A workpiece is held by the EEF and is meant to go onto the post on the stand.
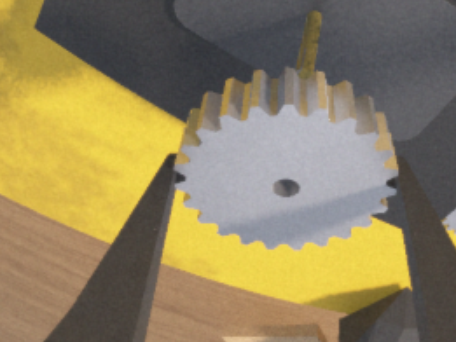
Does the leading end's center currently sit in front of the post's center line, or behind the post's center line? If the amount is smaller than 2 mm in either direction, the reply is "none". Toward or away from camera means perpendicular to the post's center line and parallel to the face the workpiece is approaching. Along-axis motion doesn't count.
In front
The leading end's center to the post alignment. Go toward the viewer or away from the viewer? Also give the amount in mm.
Away, 4.7 mm
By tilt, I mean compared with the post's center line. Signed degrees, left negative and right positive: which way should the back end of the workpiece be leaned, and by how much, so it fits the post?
-7°
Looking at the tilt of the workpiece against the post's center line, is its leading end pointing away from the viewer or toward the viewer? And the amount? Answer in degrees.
Toward, 1 deg
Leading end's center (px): [286, 150]
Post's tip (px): [303, 76]
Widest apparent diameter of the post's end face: 19 px
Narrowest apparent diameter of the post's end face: 15 px
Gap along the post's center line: 38.4 mm
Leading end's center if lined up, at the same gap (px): [286, 164]
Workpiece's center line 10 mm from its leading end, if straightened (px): [280, 179]
